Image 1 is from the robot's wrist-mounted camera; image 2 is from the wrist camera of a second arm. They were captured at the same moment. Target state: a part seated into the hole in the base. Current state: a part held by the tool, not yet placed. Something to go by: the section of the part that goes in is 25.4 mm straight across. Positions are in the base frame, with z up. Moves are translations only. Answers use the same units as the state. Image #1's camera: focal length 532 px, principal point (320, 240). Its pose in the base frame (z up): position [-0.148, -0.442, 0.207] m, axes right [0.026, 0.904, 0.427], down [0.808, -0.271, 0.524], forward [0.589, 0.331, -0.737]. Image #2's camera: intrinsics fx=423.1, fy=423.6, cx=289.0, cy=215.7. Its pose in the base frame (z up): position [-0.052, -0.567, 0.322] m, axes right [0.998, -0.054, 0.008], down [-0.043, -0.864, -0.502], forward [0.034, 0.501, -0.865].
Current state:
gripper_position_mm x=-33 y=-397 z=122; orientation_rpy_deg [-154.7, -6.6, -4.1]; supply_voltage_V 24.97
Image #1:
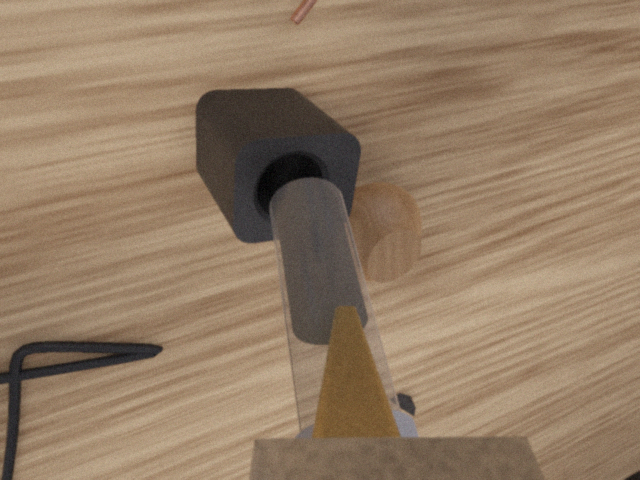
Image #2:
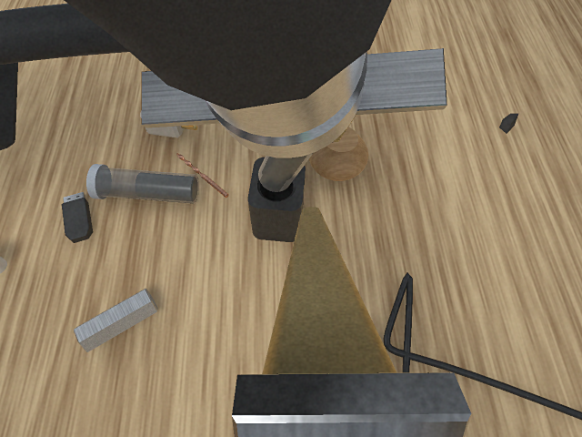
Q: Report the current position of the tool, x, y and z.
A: x=-33 y=-397 z=122
